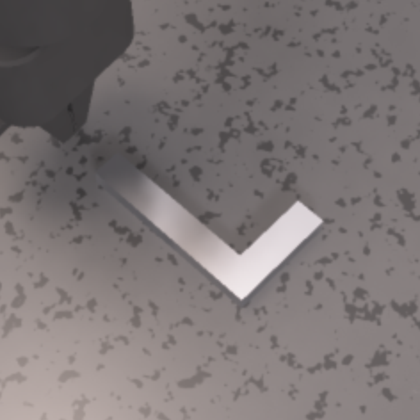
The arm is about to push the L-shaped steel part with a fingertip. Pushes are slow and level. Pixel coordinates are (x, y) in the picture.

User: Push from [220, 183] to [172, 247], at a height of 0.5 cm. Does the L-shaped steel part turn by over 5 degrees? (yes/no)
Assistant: yes
